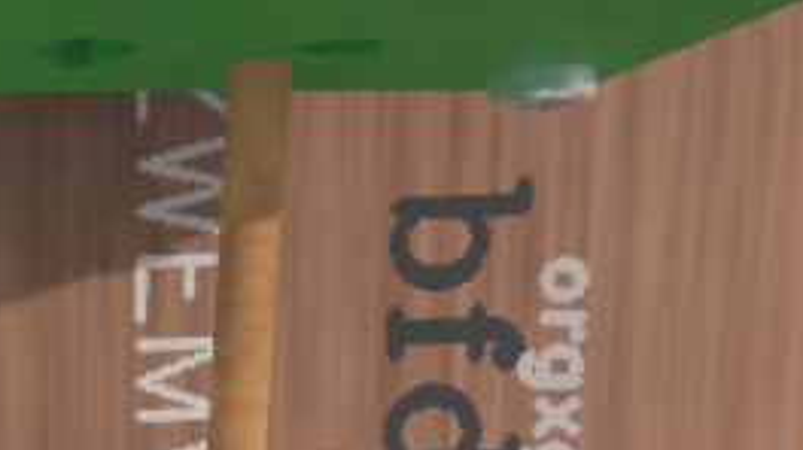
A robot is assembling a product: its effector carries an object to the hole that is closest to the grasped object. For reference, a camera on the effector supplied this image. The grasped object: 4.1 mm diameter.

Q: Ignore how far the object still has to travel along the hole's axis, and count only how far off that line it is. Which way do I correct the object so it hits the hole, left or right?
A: right
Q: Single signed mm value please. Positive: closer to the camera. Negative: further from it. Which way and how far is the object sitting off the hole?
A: -2
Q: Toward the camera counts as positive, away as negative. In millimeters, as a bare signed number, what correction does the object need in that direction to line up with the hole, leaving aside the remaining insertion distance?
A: 2
